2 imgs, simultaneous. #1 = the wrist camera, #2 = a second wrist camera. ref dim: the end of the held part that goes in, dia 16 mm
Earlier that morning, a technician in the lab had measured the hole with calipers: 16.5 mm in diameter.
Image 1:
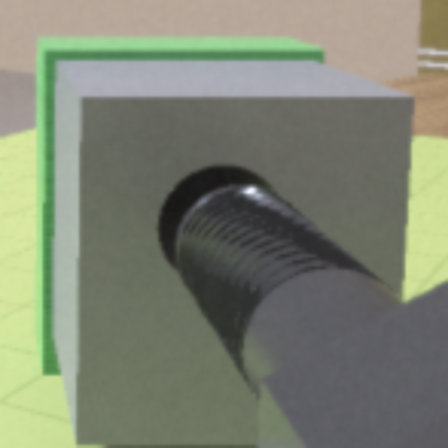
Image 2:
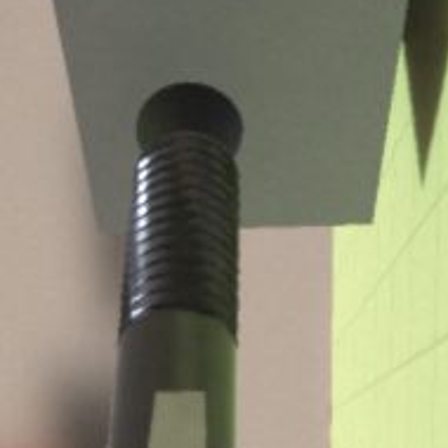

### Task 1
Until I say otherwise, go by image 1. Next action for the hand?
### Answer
It's lined up and straight, so guide it straight in.
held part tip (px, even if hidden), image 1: [238, 247]
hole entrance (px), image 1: [221, 227]
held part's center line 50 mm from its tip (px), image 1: [397, 430]
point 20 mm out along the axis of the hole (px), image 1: [262, 274]
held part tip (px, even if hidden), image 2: [186, 176]
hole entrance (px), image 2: [189, 133]
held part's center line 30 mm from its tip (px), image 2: [178, 331]
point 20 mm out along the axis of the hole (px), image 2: [184, 225]
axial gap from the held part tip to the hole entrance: 9.5 mm
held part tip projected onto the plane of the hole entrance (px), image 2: [189, 133]
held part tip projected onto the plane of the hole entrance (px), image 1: [221, 226]
